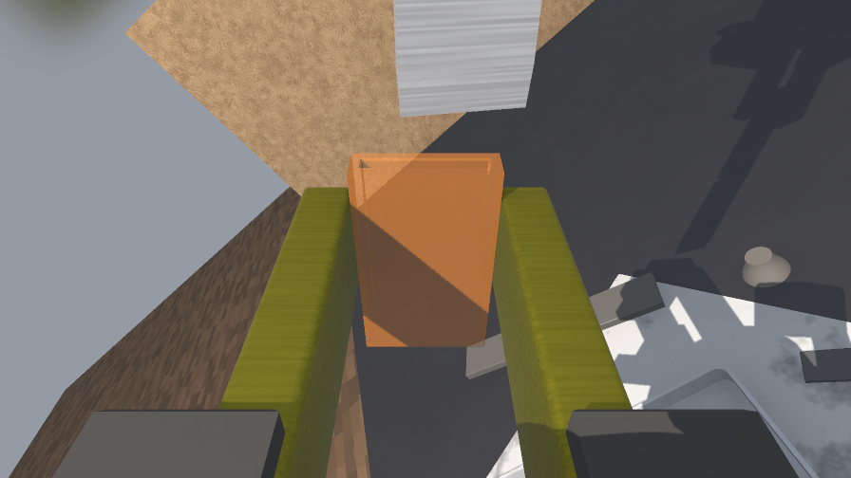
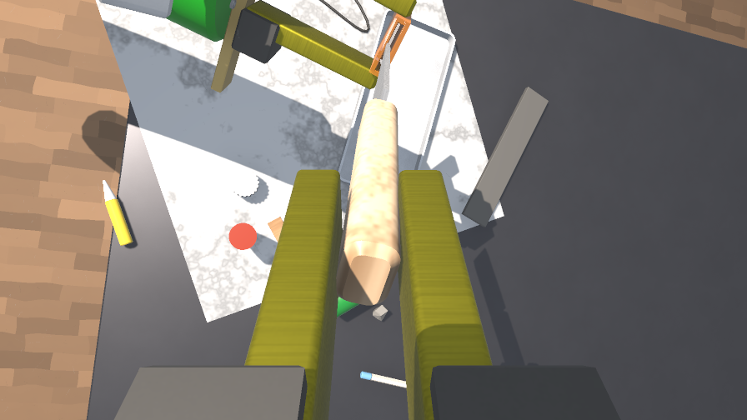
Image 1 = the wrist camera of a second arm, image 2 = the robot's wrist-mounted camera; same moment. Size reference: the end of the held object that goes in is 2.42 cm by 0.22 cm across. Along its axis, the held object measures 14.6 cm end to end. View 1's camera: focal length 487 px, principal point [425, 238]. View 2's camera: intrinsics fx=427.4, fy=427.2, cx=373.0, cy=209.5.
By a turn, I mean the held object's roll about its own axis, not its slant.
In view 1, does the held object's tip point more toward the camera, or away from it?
Away
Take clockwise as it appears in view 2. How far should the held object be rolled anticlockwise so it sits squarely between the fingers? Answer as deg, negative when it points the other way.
13
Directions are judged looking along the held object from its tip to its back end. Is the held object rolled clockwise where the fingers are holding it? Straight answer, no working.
No
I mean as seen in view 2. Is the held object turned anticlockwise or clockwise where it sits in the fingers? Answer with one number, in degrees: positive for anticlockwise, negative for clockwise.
-13
